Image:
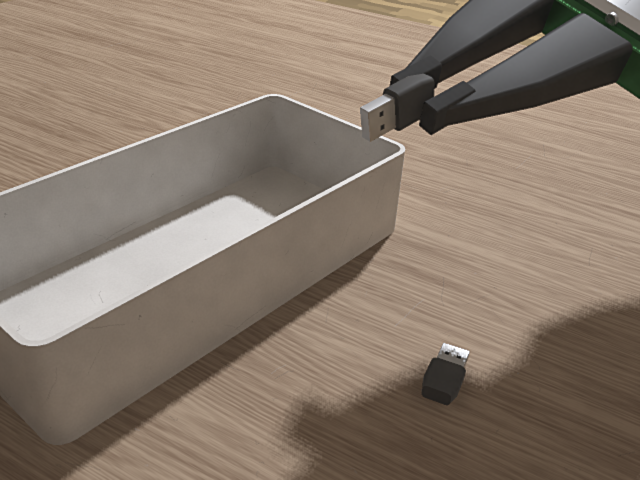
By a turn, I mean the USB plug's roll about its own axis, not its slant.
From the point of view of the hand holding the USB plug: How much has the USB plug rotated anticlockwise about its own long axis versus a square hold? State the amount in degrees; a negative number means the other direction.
-15

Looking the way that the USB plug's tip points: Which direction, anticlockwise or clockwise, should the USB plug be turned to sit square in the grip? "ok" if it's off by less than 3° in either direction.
anticlockwise
